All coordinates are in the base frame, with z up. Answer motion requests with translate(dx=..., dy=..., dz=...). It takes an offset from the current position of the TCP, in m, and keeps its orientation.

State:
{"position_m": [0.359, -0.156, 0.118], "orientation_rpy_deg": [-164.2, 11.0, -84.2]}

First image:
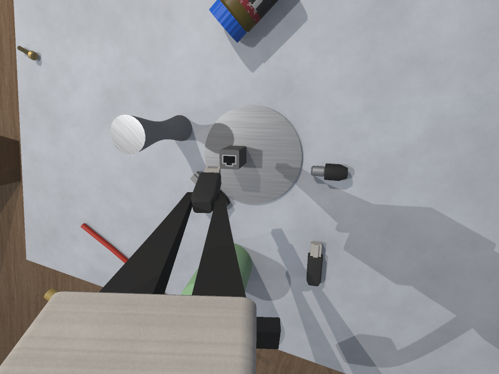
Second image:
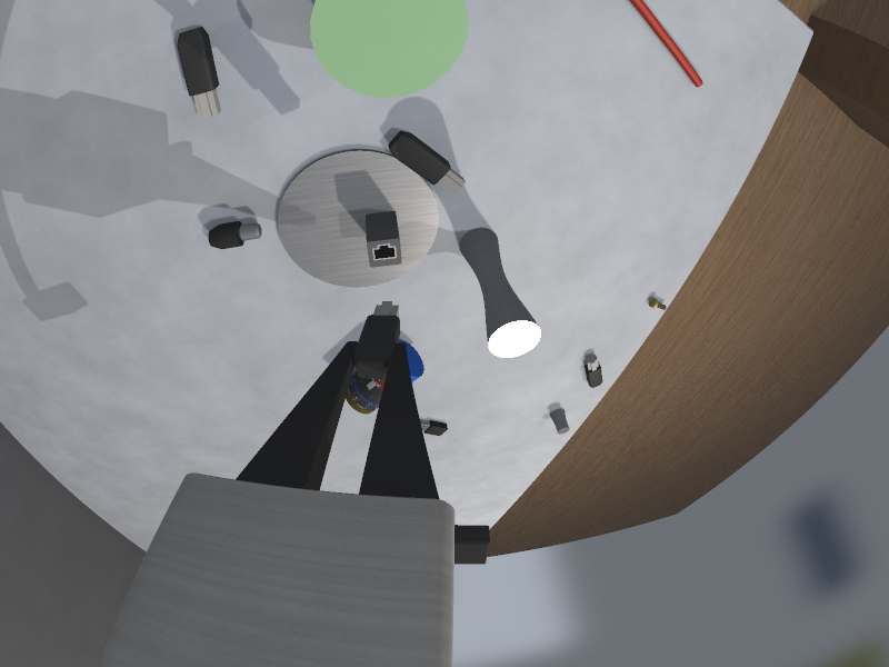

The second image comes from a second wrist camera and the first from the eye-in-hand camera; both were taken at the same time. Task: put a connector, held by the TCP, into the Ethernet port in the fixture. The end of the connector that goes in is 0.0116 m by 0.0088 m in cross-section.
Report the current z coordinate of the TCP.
0.118
